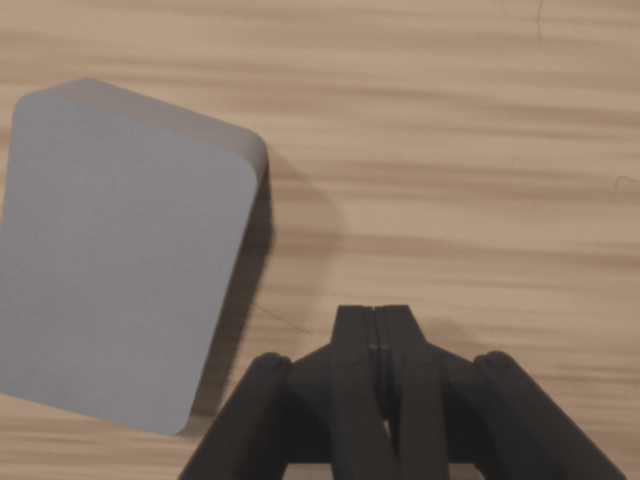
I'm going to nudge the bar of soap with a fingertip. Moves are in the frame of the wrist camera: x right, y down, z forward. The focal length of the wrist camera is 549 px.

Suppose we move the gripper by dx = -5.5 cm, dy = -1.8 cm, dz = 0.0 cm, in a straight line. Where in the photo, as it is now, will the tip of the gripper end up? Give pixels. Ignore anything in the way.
[151, 270]

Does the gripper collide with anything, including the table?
Yes.

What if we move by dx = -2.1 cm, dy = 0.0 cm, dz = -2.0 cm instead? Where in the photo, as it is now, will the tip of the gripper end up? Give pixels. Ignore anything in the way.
[281, 358]

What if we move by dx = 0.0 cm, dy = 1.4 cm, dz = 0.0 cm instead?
[372, 397]

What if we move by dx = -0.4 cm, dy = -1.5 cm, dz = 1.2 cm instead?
[352, 277]
